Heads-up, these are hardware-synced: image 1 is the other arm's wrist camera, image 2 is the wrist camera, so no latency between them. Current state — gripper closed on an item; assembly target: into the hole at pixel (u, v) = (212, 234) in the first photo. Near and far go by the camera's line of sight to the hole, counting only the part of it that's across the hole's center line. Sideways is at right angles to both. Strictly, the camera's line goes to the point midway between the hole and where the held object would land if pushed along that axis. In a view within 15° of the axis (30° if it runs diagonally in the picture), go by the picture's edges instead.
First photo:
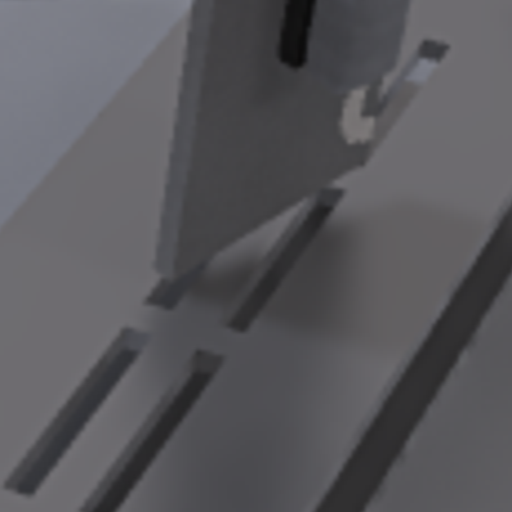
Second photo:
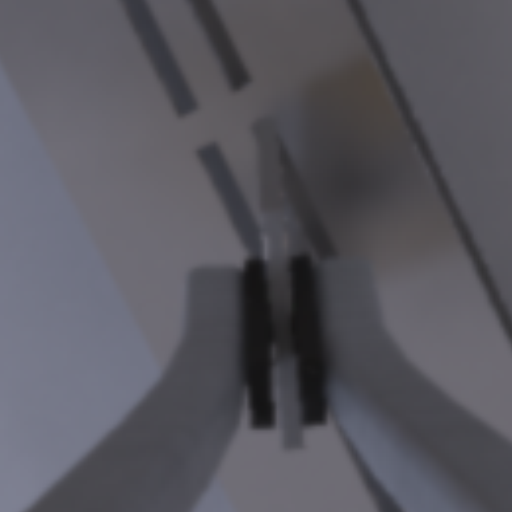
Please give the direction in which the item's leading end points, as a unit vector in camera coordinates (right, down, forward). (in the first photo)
[-0.04, 0.64, 0.77]
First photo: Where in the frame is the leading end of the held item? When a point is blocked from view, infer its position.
(261, 215)
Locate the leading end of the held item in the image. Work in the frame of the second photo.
(276, 222)
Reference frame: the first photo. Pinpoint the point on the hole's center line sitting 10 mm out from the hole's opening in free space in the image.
(224, 133)
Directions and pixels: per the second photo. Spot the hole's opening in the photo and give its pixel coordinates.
(255, 244)
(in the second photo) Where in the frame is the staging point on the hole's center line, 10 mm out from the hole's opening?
(243, 267)
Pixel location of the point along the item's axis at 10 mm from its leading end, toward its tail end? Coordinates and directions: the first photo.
(277, 125)
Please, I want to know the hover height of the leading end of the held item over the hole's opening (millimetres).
2.1 mm
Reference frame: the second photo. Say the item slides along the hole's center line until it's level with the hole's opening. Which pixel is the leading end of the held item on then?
(278, 217)
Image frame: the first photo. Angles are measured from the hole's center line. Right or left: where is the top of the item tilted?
right
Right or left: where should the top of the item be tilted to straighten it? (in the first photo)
left
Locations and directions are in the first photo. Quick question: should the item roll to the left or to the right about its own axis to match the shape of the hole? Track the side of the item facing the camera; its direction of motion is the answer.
Right
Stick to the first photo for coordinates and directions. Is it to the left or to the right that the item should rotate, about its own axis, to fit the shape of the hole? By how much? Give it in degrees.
Right, 22°
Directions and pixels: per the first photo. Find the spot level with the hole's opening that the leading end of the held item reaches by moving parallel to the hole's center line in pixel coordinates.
(258, 237)
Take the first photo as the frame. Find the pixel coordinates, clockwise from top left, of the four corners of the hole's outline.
(250, 163), (277, 170), (171, 311), (143, 302)
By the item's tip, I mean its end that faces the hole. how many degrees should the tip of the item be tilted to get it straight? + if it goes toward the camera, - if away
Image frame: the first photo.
+9°
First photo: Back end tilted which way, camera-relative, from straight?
Toward the camera.
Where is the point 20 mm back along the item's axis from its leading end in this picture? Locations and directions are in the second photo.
(280, 287)
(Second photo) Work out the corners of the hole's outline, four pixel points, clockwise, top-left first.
(195, 150), (216, 140), (314, 335), (293, 344)
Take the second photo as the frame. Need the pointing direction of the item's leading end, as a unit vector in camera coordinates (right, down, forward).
[-0.02, -0.35, 0.94]
